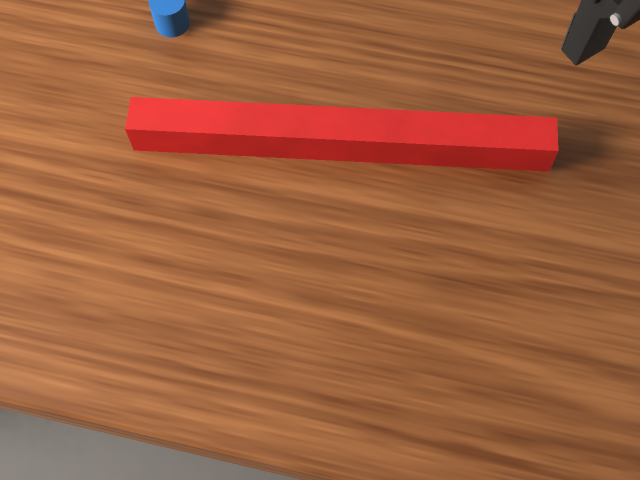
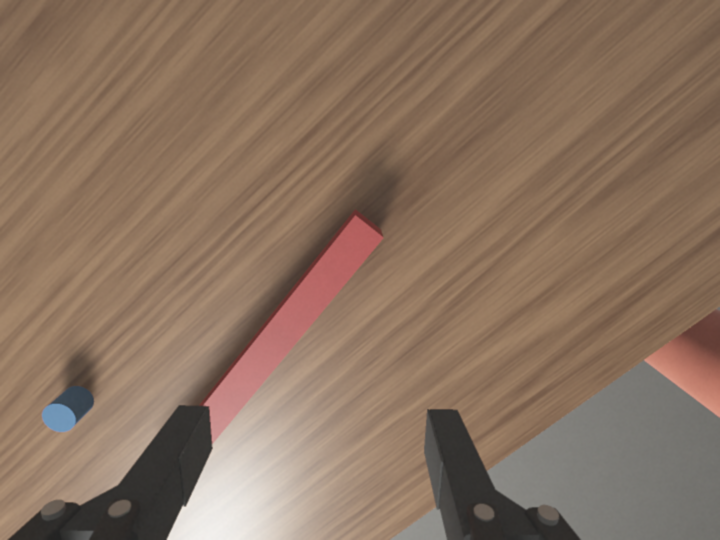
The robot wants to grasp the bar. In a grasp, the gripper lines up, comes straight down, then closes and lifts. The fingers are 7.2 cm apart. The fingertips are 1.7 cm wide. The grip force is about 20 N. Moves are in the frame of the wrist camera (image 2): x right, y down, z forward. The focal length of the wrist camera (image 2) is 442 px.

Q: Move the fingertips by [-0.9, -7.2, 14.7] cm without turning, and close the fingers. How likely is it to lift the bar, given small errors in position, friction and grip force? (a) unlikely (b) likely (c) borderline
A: c

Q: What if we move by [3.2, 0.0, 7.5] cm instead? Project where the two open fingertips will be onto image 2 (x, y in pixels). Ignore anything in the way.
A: [324, 374] and [467, 377]

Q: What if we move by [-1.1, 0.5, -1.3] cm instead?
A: [161, 458] and [397, 461]

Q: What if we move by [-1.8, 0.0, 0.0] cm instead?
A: [158, 427] and [372, 430]

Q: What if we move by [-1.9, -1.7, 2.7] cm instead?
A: [185, 361] and [366, 364]

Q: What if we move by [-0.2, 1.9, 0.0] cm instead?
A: [204, 482] and [418, 485]

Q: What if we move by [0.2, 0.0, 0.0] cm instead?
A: [216, 427] and [430, 430]

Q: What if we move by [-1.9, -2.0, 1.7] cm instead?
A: [177, 358] and [369, 361]
